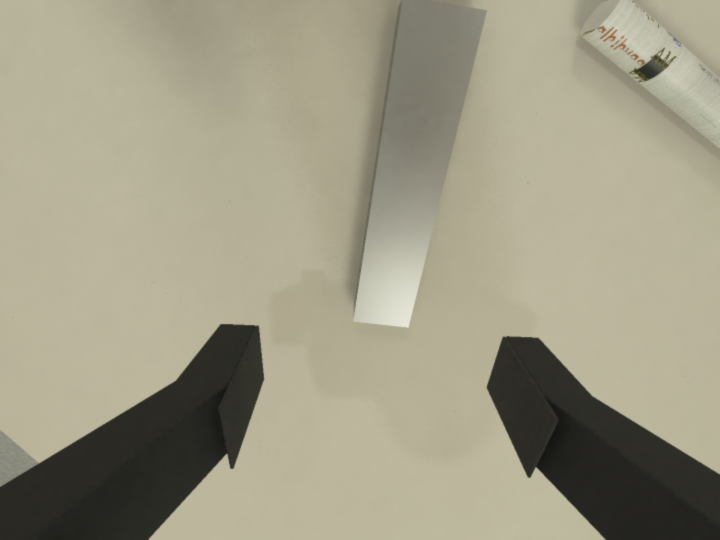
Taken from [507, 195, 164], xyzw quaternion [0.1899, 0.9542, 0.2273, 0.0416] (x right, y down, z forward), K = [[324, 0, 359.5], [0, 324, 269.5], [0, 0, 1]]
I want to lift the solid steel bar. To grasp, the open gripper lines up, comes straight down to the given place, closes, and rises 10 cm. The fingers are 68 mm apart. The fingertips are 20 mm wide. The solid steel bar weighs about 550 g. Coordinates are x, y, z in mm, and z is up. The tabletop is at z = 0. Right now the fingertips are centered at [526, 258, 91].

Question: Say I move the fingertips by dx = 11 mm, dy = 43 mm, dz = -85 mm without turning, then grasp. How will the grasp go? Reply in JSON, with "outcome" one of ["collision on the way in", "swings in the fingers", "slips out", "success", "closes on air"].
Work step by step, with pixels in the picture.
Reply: Open fingertips: [321, 311] and [436, 317]
Their height above the table: 6 mm
Way in: clear.
The fingers overlap it by 10 mm from their tips.
Width at the pads: 31 mm
Once gripped, the pads press on it head-on.
Weight: about 550 g
Center of mass: [404, 194], 69 mm horizontally from the middle of where it's gripped
That's more twist than the pads can resist.
Answer: {"outcome": "swings in the fingers"}
